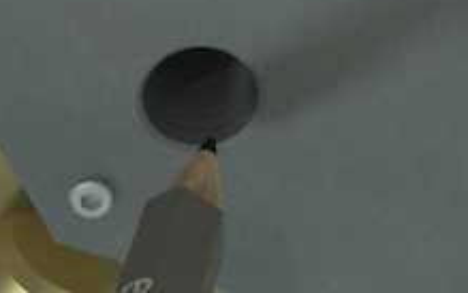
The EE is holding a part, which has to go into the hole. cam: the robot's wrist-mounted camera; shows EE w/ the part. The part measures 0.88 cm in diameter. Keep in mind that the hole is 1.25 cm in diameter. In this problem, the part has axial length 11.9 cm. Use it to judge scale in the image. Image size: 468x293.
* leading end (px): [211, 140]
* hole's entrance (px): [200, 100]
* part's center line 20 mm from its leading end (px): [176, 253]
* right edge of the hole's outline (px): [258, 91]
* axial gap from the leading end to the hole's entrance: 2 mm
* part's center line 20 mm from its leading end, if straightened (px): [236, 267]
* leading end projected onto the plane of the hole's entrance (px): [208, 127]

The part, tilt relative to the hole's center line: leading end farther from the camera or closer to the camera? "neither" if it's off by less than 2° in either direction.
farther

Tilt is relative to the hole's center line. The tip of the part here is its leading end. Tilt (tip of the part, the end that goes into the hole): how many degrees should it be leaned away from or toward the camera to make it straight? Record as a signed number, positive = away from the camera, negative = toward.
-6°

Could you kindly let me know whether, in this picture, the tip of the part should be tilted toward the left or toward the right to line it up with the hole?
The tip should be tilted toward the left.

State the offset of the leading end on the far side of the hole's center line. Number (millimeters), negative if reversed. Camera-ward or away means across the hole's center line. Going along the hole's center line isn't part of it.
4
